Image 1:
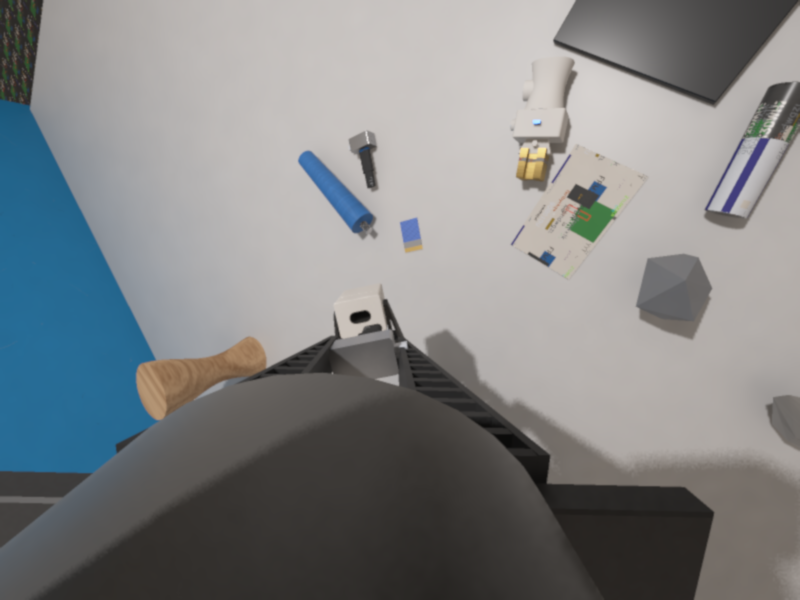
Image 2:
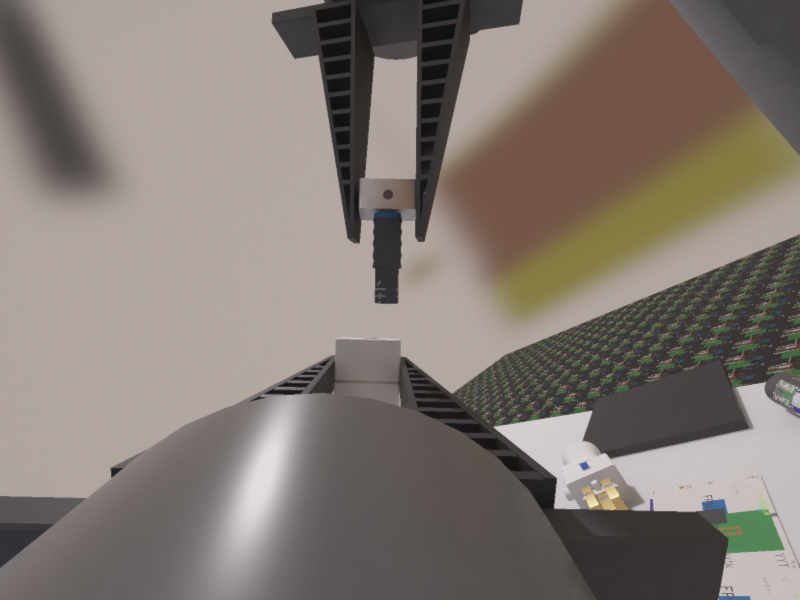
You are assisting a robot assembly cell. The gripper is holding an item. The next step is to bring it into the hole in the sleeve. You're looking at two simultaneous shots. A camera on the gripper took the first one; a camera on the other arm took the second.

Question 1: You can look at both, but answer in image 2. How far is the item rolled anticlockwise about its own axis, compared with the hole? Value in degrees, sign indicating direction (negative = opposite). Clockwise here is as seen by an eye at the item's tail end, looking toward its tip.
+0.2
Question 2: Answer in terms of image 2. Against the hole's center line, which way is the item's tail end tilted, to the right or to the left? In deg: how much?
left, 0.8°
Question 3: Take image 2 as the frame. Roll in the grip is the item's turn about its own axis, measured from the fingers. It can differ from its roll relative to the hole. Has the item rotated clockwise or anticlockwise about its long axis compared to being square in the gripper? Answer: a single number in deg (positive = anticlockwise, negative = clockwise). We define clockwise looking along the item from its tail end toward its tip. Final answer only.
+13.8
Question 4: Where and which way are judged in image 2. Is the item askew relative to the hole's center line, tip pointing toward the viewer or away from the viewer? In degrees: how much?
toward, 1.6°
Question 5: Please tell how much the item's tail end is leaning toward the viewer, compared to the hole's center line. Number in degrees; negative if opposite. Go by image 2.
-1.6
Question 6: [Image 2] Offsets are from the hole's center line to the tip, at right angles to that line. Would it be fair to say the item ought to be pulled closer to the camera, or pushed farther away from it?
pushed
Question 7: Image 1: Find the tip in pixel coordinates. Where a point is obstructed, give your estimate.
(372, 328)
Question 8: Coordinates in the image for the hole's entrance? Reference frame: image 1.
(360, 317)
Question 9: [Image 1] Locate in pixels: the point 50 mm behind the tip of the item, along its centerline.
(363, 362)
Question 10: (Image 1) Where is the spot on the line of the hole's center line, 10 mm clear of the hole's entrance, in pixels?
(358, 321)
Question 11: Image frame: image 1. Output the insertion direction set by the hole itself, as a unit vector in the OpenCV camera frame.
[0.00, -0.19, 0.98]
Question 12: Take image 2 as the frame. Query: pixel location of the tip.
(386, 303)
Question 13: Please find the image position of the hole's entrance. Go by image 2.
(369, 338)
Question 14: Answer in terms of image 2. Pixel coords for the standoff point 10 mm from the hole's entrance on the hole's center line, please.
(370, 314)
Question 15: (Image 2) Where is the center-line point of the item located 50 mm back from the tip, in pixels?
(388, 187)
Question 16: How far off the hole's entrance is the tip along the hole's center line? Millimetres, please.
14.8 mm
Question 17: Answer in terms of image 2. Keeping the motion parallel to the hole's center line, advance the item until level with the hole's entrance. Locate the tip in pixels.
(385, 339)
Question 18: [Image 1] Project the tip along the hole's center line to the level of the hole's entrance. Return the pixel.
(373, 321)
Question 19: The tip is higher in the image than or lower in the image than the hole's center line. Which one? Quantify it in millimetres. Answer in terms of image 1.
lower, 2.6 mm
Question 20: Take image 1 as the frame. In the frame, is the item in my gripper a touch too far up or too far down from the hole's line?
down
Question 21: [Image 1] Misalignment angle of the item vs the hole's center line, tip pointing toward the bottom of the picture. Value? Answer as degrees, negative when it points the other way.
+1.4
